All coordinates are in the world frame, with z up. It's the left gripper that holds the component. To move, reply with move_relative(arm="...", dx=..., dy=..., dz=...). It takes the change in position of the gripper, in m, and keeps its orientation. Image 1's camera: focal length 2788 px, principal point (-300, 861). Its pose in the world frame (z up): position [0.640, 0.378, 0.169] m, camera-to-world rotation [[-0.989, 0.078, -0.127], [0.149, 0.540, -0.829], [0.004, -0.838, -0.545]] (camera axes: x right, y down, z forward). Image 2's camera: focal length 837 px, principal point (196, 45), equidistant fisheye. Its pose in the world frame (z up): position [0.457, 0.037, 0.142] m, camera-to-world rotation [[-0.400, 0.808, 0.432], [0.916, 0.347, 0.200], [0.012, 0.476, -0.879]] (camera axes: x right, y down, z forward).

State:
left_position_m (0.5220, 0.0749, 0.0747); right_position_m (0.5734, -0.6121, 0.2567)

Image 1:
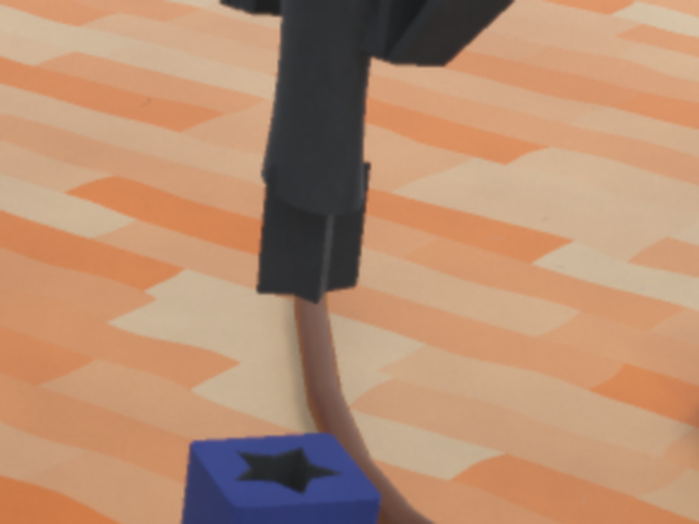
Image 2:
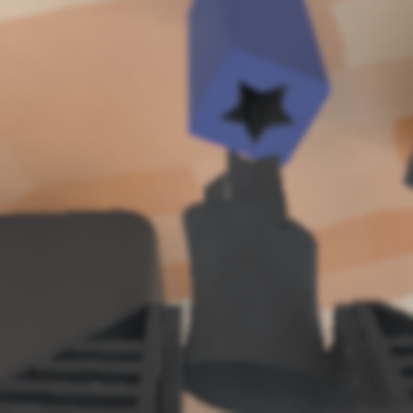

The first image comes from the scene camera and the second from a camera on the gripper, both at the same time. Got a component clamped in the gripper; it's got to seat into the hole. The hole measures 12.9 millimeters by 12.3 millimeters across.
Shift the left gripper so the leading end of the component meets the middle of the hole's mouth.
move_relative(arm="left", dx=0.0009, dy=0.0043, dz=-0.0220)
